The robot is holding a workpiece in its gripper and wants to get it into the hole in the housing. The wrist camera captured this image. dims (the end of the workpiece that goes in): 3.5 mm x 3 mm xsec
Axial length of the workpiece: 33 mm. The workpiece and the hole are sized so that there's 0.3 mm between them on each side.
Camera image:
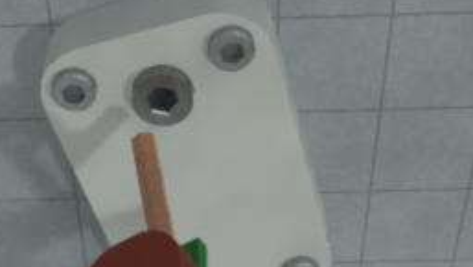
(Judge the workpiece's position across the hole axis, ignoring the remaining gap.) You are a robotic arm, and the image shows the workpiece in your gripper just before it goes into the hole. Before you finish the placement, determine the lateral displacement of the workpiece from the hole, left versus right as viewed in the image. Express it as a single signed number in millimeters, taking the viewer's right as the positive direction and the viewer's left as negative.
-2.5 mm
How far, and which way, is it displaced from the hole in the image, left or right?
2.5 mm left
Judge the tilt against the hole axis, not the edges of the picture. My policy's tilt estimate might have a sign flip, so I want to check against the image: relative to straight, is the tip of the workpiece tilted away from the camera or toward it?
The tip is tilted toward the camera.
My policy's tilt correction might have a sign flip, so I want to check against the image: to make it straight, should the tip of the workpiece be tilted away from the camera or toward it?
The tip should be tilted away from the camera.
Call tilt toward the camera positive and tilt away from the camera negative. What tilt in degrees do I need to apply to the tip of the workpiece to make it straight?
-13°
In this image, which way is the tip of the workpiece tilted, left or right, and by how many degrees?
Left, 11 degrees
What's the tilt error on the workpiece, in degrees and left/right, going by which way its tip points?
11° left
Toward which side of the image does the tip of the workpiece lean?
Left
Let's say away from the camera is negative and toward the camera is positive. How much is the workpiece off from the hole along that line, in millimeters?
-2.9 mm
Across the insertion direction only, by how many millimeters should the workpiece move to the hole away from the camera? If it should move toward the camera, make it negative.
-2.9 mm
